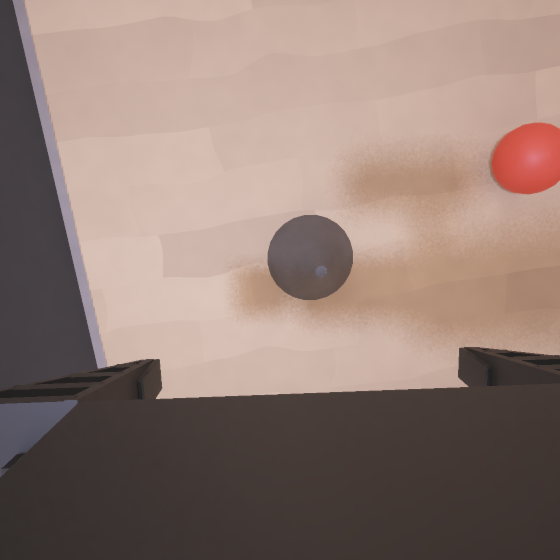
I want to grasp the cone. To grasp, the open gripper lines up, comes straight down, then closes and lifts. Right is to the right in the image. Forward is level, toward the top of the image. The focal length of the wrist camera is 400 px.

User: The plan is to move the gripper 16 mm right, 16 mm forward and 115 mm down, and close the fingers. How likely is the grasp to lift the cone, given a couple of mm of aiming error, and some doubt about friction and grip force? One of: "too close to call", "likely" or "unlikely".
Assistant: too close to call
